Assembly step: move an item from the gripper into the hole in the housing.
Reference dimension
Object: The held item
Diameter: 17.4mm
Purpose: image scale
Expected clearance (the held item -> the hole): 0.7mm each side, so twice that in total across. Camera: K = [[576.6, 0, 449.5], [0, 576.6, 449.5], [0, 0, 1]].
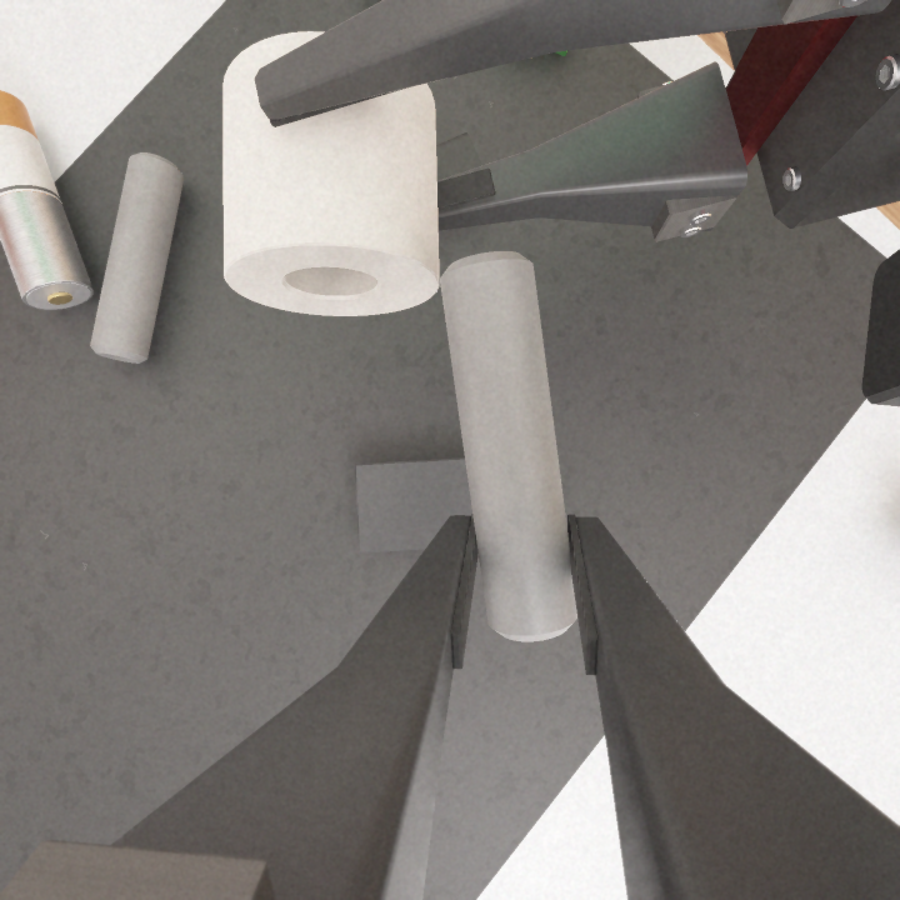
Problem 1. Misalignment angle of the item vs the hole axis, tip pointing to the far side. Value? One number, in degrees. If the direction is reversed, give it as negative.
-7
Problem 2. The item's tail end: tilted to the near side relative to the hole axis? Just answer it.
no
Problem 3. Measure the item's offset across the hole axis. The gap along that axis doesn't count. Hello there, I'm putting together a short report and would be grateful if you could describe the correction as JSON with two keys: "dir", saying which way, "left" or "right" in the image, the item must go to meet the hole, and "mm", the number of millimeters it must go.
{"dir": "left", "mm": 30.0}
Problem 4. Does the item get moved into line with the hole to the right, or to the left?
left
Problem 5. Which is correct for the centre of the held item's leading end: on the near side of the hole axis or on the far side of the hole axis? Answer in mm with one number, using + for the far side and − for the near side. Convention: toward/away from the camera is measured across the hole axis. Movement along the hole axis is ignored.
-16.2
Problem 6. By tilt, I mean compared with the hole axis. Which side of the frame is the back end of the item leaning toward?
Right
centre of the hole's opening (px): (332, 285)
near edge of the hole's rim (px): (325, 268)
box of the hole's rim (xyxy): [285, 268, 377, 299]
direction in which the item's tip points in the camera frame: [-0.14, -0.99, -0.07]
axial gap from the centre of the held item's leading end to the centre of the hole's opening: 1.3 mm
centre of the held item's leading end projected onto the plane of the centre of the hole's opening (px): (484, 255)
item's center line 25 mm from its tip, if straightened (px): (488, 396)
